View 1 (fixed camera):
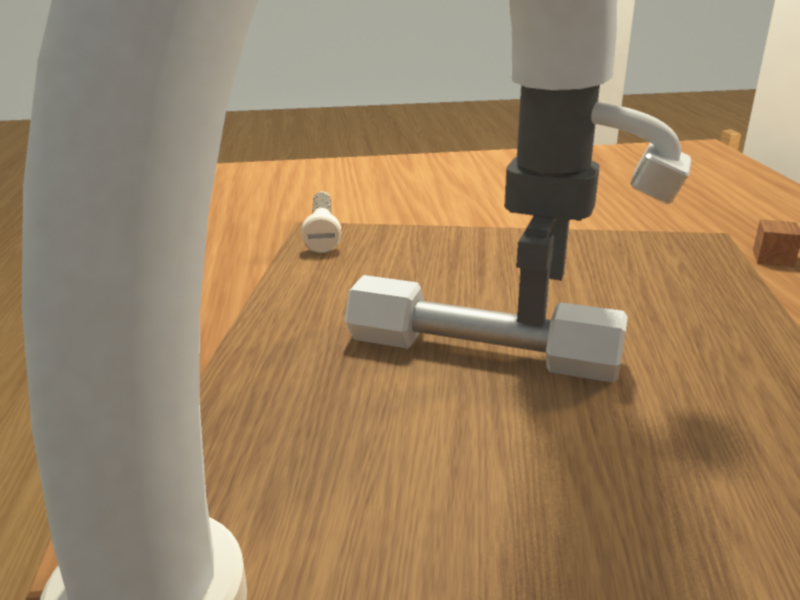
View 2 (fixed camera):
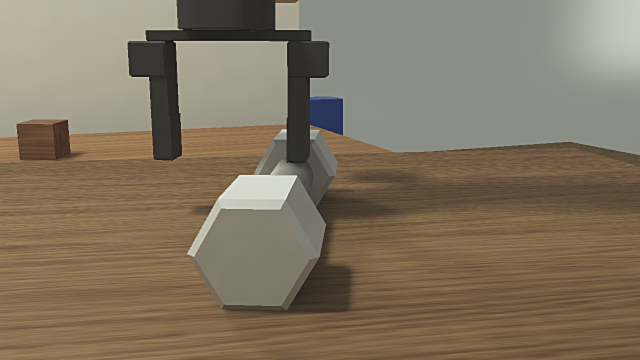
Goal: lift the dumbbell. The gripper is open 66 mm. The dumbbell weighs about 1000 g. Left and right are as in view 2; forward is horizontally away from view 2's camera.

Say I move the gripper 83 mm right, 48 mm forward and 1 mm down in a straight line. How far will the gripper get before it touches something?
About 9 mm
